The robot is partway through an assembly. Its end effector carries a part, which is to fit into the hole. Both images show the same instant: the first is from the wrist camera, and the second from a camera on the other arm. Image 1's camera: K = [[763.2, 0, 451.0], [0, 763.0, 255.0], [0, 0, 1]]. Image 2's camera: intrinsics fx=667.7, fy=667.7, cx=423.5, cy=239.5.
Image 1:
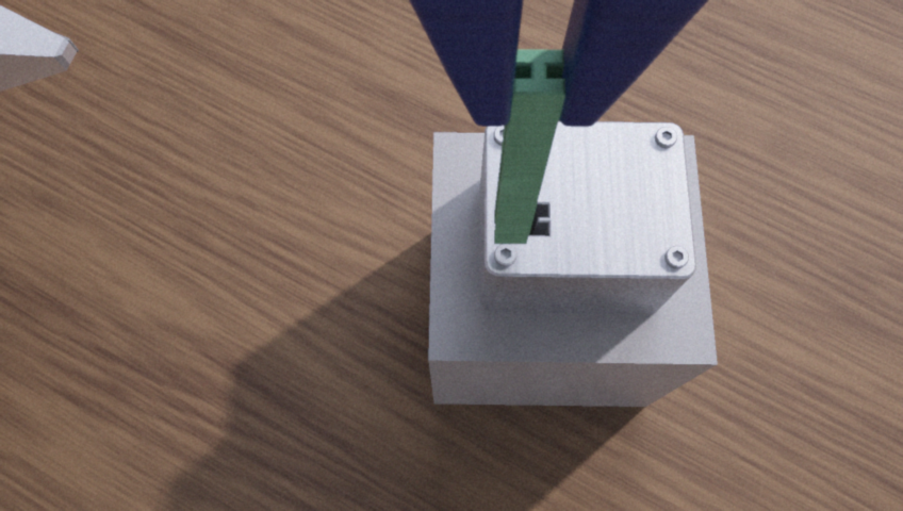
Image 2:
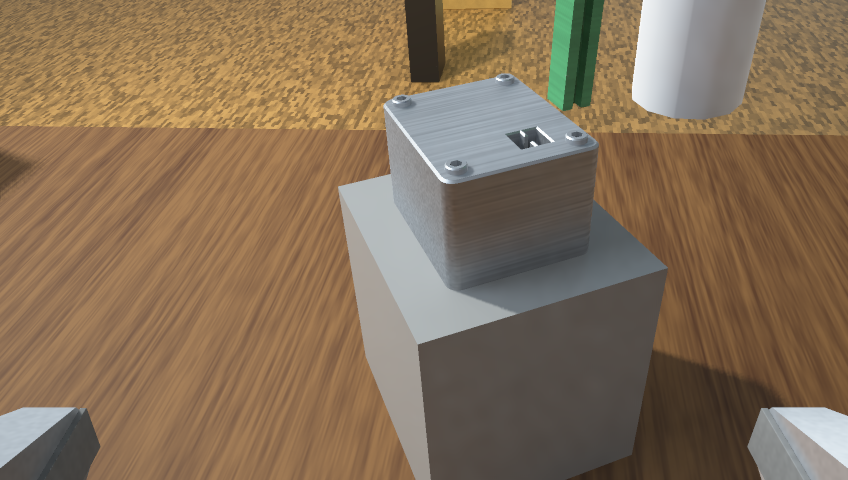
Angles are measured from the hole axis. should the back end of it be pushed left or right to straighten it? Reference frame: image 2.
left

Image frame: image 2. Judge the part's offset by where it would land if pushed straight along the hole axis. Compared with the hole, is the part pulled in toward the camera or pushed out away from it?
Pulled in

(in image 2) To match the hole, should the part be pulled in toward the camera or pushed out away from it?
Pushed out

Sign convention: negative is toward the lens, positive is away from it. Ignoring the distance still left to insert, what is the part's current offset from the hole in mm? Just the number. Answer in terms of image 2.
-2.2

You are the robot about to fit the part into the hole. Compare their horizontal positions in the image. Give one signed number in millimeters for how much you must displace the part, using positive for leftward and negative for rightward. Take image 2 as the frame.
+10.0 mm
